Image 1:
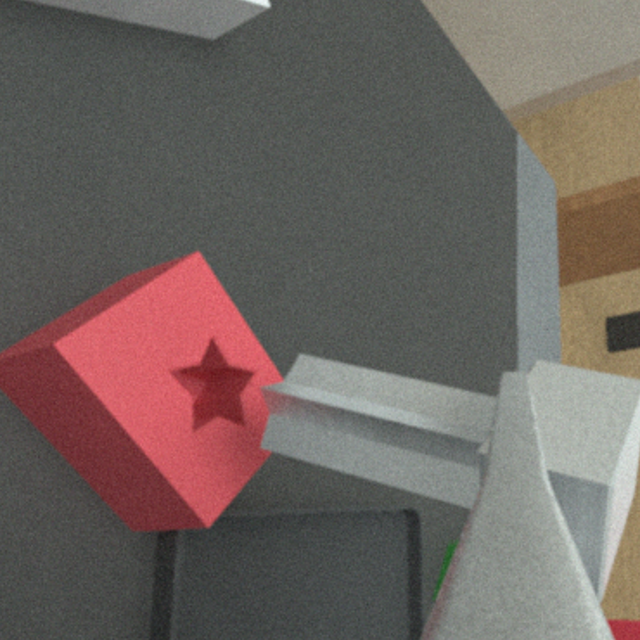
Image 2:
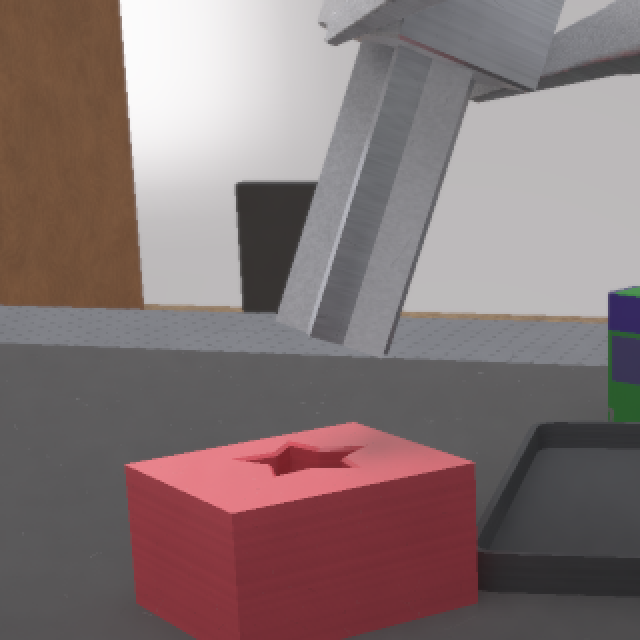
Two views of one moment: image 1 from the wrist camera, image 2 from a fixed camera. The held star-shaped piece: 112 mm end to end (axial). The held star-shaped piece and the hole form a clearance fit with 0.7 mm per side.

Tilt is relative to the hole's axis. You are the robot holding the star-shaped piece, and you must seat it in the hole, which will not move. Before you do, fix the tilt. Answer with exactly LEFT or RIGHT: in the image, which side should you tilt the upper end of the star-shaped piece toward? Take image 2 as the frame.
LEFT
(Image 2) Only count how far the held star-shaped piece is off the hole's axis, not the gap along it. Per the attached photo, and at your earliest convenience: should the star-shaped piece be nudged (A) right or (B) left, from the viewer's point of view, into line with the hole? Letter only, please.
B
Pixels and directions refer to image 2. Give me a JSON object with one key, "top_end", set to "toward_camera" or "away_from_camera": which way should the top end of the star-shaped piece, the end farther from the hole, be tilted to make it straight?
{"top_end": "toward_camera"}
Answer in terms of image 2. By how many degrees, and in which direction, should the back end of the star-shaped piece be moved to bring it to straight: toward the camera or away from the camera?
6°, toward the camera
